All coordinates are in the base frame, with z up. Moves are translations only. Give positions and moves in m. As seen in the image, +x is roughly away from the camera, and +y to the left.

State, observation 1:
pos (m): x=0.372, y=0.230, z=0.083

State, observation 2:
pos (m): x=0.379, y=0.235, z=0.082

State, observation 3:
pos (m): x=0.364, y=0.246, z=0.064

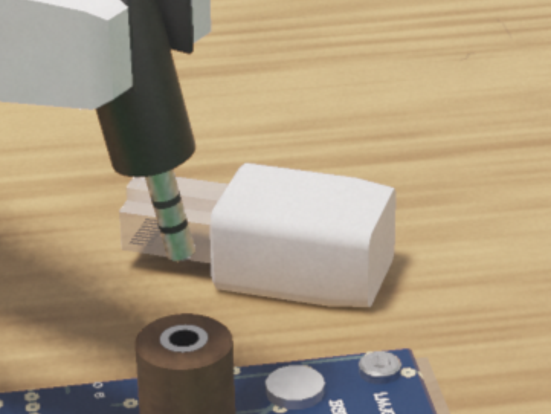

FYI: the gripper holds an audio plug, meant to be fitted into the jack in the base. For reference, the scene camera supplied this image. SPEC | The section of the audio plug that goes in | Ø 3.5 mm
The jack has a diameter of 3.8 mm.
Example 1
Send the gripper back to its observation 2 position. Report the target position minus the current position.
x=0.015, y=-0.011, z=0.018

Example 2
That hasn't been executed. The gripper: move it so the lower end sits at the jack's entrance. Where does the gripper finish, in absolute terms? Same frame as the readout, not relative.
x=0.360, y=0.247, z=0.054
